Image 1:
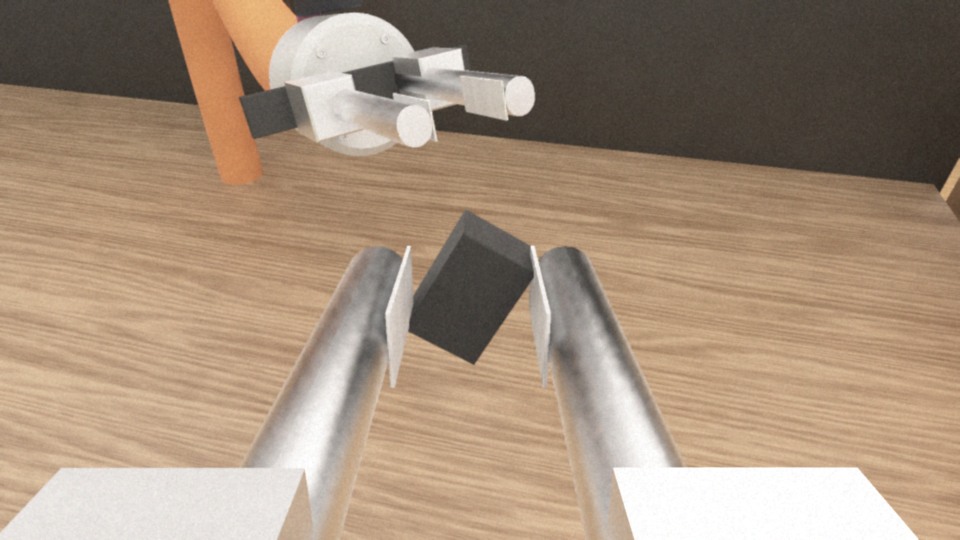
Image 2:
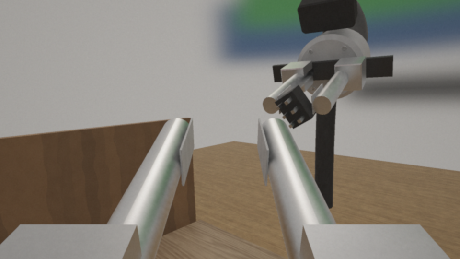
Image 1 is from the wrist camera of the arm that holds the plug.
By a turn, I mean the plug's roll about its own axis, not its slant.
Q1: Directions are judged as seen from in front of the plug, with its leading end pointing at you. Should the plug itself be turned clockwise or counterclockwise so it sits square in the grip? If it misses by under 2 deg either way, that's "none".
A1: Clockwise
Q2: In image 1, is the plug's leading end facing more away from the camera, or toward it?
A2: Away
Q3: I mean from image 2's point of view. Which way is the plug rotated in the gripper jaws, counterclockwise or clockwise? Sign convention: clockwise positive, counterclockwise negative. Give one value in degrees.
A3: -31
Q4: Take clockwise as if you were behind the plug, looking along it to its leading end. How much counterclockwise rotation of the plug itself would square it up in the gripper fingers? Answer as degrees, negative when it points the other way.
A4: 31
